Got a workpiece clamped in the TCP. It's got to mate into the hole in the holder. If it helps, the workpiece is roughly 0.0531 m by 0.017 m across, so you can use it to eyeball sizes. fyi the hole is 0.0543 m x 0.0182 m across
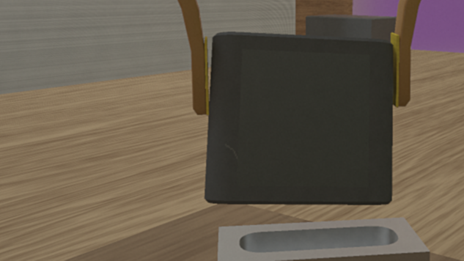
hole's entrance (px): (319, 238)
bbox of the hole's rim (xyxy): [239, 226, 397, 252]
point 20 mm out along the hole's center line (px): (319, 181)
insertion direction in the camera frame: [-0.01, 1.00, 0.09]
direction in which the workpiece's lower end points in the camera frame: [-0.02, 0.99, -0.15]
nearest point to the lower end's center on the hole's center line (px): (320, 168)
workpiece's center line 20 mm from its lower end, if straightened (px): (299, 133)

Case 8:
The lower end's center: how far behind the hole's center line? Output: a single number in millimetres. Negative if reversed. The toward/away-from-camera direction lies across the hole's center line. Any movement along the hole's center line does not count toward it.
-35

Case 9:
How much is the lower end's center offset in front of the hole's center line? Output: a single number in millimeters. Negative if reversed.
+35

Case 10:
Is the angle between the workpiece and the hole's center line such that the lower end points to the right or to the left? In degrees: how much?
1° left

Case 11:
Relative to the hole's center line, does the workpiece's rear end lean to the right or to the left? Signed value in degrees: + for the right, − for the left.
+1

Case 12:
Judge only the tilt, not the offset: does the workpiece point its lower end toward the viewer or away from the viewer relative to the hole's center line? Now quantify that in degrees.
14° toward

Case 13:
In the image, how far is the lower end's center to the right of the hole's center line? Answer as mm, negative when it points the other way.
-6

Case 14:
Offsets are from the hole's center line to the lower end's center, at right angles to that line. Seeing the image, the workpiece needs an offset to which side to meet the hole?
The right
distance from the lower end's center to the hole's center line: 36 mm
